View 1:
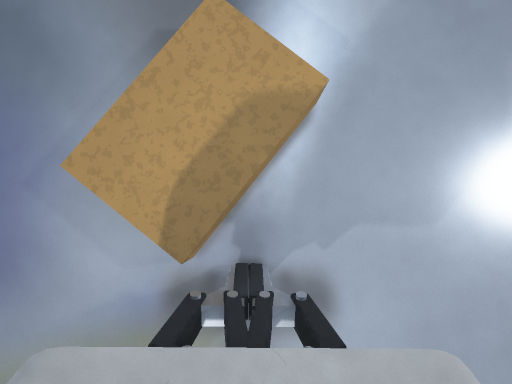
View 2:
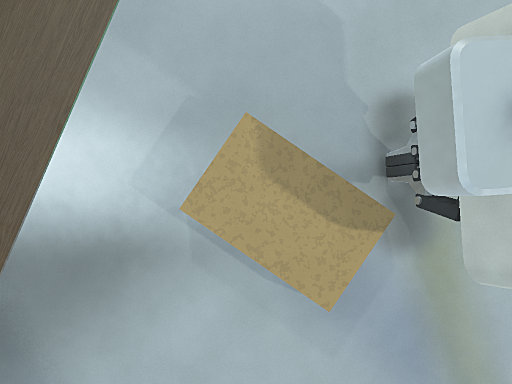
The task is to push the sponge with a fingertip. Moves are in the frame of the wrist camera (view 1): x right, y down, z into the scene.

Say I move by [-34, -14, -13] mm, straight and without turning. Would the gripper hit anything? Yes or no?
Yes

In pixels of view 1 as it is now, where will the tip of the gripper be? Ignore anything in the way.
[173, 250]
